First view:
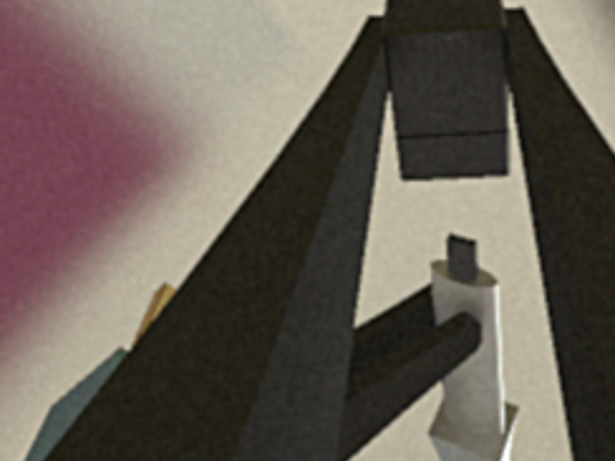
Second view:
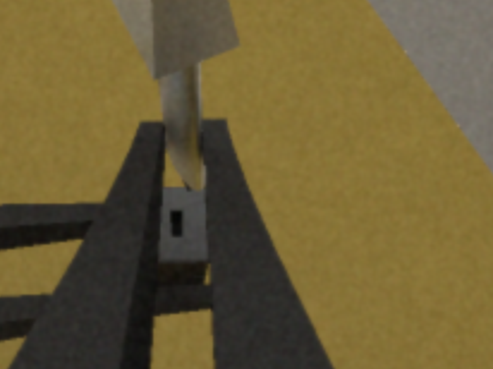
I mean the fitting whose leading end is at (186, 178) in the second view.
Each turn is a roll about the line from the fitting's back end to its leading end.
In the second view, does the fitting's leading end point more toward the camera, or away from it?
away
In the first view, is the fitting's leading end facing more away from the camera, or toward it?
toward
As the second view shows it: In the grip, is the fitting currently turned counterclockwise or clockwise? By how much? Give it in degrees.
counterclockwise, 23°
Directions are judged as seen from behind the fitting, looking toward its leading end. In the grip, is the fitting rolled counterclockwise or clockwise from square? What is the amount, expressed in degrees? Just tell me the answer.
counterclockwise, 23°
